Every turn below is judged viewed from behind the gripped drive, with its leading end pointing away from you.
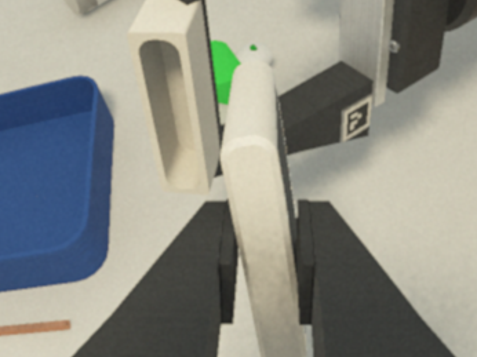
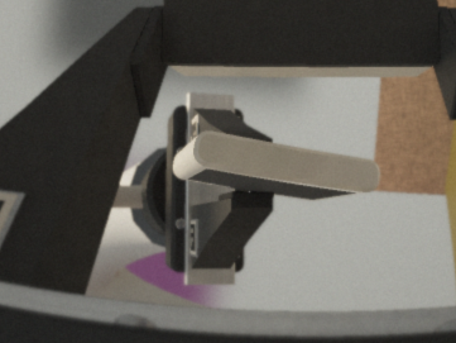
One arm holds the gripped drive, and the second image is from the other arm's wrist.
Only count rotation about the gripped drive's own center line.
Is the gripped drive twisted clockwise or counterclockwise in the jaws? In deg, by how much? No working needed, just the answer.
counterclockwise, 9°

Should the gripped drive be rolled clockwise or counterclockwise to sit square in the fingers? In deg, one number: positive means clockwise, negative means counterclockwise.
9
